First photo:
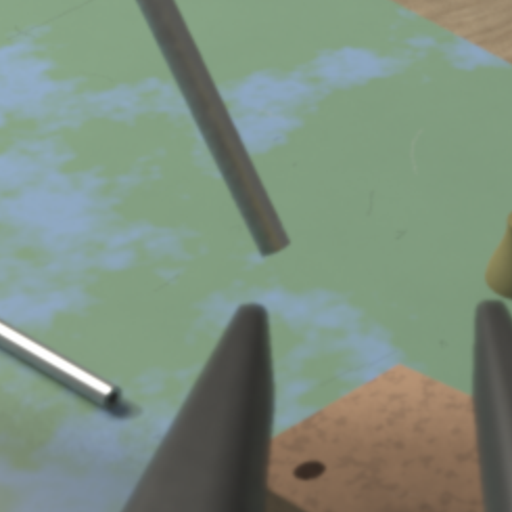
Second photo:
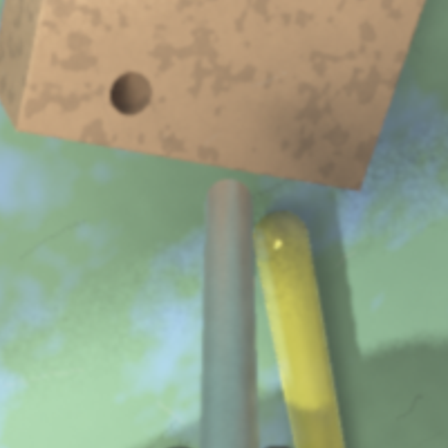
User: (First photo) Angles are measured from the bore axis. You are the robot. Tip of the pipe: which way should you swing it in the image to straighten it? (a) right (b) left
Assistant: b
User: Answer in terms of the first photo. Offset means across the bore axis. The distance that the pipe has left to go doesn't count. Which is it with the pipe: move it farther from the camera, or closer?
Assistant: Move it closer to the camera, 2.4 mm.
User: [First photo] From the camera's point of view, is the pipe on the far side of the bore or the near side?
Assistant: The far side
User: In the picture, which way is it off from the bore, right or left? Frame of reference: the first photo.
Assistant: right
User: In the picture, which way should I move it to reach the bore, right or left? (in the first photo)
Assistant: left
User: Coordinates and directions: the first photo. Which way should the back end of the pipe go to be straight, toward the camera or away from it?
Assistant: Toward the camera, by 11°.
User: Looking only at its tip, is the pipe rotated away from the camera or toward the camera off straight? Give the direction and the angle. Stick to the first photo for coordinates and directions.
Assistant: Toward the camera, 11°
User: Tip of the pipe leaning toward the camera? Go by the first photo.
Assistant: Yes
